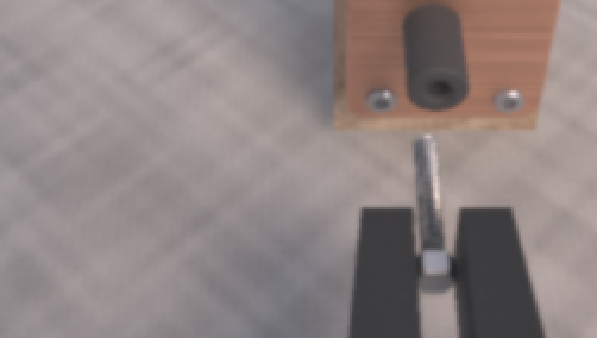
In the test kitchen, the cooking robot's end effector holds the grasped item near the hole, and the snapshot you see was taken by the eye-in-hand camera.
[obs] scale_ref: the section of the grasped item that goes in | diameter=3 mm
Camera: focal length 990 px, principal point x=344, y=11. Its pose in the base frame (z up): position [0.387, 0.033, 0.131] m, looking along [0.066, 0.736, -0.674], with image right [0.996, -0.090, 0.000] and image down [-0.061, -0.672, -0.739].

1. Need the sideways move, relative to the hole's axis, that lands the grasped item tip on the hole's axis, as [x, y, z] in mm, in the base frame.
[2.7, -0.2, -2.9]

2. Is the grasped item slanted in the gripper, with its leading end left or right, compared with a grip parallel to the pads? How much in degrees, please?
0°

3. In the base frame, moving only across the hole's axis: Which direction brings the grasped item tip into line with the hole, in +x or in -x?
+x

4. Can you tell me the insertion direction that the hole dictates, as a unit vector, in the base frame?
[0.09, 1.00, 0.00]

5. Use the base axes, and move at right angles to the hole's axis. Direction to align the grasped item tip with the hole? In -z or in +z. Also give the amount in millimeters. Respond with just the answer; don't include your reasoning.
-z, 3 mm

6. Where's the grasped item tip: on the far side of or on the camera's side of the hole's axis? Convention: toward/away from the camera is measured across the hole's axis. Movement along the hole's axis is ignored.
camera's side

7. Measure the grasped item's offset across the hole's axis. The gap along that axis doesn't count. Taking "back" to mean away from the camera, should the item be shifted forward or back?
back

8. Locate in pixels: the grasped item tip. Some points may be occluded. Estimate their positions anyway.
x=424, y=142

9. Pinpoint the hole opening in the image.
x=438, y=92

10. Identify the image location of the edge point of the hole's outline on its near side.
x=437, y=84

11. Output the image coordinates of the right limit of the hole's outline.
x=450, y=91

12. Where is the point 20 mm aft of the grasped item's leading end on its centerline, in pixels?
x=435, y=281

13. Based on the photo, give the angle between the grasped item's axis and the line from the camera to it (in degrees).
50°

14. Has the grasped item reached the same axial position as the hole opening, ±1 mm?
no

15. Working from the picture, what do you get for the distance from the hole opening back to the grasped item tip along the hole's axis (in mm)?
11 mm

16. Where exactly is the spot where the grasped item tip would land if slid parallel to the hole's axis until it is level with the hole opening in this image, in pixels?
x=419, y=77

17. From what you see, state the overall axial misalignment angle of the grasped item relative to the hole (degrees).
0°
